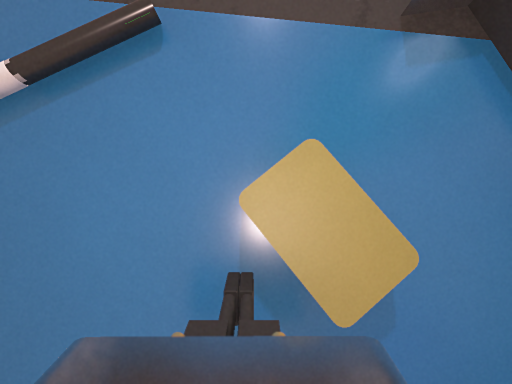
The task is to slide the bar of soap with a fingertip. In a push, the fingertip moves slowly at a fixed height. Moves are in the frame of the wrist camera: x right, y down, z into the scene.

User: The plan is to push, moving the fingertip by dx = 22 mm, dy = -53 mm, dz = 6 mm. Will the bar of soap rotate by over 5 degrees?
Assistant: Yes
